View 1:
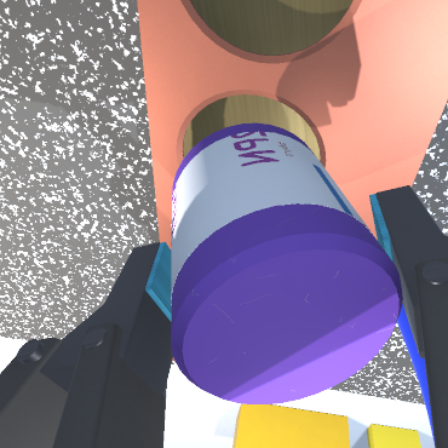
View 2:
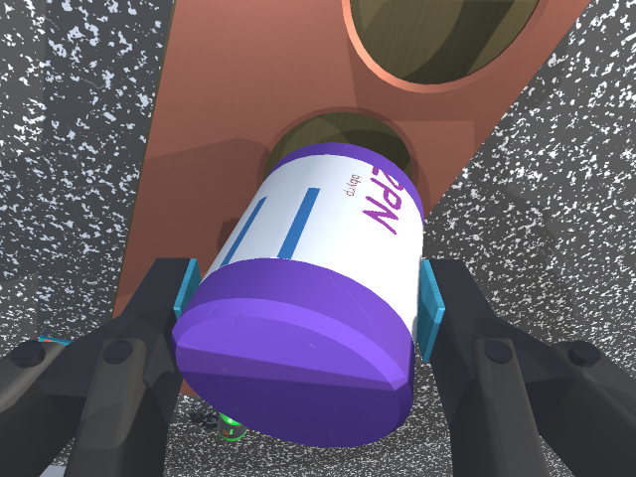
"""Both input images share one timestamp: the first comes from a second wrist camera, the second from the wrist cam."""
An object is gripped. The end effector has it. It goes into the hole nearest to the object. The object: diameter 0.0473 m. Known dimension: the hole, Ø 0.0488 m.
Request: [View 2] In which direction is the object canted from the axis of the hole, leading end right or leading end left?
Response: Right
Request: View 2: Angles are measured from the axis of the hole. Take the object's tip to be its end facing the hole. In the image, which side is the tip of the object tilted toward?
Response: Right
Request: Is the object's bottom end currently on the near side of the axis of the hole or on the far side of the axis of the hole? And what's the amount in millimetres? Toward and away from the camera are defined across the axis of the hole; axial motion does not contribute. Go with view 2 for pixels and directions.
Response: 1 mm to the near side
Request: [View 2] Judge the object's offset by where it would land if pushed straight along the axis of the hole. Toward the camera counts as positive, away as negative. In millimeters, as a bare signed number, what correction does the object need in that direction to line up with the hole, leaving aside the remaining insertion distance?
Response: -1
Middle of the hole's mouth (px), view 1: [250, 161]
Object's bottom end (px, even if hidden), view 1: [249, 191]
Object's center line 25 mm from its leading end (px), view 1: [264, 238]
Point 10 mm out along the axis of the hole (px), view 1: [247, 177]
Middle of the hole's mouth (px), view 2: [338, 185]
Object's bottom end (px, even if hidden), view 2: [340, 213]
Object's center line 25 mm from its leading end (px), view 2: [321, 272]
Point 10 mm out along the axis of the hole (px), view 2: [341, 202]
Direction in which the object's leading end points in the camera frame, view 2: [0.23, -0.63, 0.74]
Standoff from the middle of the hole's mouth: 17 mm
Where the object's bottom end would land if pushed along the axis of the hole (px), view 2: [334, 182]
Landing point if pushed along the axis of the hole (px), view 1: [254, 163]
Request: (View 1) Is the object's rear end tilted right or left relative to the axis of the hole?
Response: Right
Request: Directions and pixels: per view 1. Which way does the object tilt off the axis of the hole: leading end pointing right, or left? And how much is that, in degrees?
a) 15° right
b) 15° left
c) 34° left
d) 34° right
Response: b
